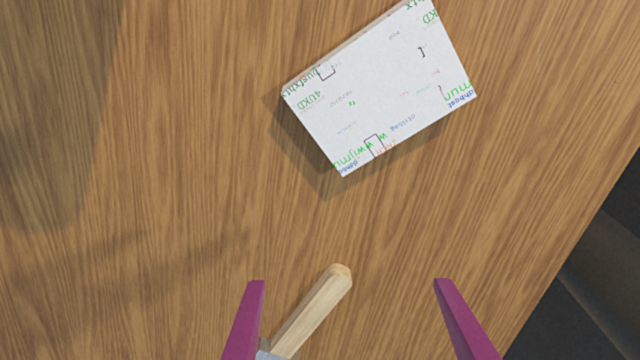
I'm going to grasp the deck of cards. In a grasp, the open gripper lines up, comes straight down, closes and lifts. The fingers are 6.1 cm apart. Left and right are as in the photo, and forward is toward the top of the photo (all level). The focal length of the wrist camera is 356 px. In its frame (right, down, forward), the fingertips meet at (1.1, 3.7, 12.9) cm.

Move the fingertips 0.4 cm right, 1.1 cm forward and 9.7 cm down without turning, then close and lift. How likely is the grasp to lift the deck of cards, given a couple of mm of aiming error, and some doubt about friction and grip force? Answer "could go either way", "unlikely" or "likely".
unlikely

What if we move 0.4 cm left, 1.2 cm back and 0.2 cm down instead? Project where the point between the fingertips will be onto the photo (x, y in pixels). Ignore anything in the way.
(338, 302)

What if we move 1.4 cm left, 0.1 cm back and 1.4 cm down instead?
(312, 259)
